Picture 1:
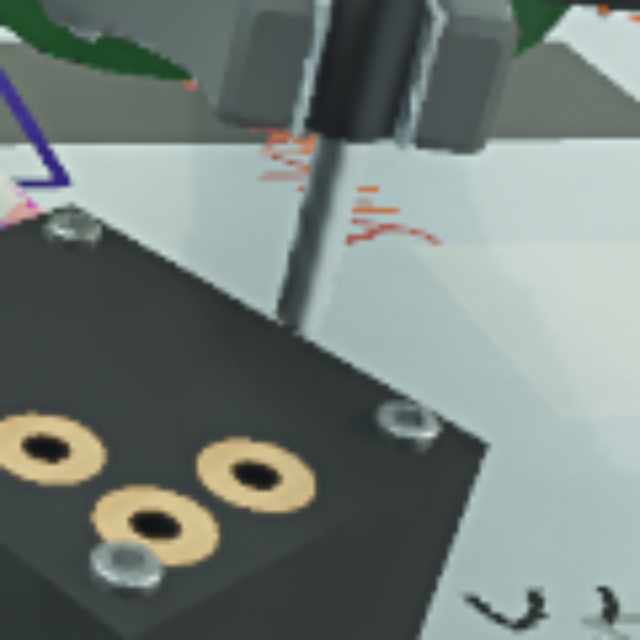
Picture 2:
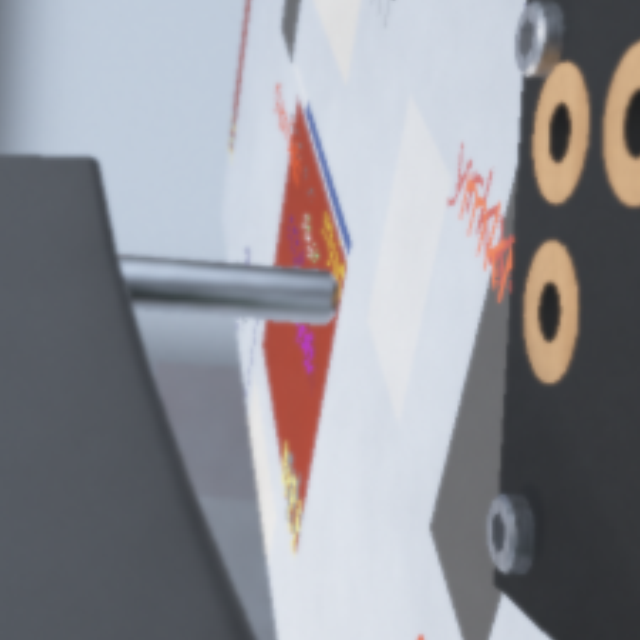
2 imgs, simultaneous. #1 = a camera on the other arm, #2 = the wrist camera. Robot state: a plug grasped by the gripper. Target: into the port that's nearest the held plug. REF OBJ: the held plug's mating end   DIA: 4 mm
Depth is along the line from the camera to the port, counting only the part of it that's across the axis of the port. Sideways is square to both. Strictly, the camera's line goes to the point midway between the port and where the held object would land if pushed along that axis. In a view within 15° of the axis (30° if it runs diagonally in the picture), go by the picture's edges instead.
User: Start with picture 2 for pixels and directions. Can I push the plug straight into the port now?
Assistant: Yes. It's lined up and straight, so push it straight in.
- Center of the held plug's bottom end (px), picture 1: (298, 323)
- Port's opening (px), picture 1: (256, 475)
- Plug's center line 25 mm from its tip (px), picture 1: (367, 36)
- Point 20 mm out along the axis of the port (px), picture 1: (310, 277)
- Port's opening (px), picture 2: (549, 311)
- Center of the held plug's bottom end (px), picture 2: (334, 297)
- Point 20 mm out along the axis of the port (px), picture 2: (275, 294)
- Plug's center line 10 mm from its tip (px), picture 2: (198, 287)
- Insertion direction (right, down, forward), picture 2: [1.00, 0.06, -0.03]
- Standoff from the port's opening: 15.7 mm
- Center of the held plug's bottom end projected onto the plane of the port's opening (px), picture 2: (549, 311)
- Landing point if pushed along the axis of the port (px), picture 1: (256, 475)
